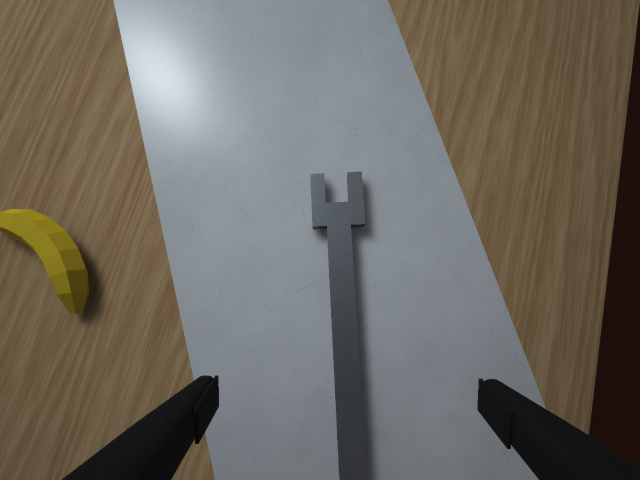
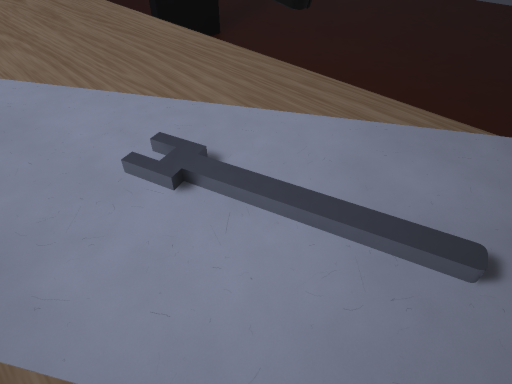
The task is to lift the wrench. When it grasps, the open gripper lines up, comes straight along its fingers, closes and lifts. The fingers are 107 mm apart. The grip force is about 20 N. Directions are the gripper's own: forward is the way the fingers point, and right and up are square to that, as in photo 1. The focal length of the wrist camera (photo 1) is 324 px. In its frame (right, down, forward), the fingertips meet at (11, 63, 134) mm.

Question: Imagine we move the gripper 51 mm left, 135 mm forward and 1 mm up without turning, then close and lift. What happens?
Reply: A finger hits the wrench on the way in.
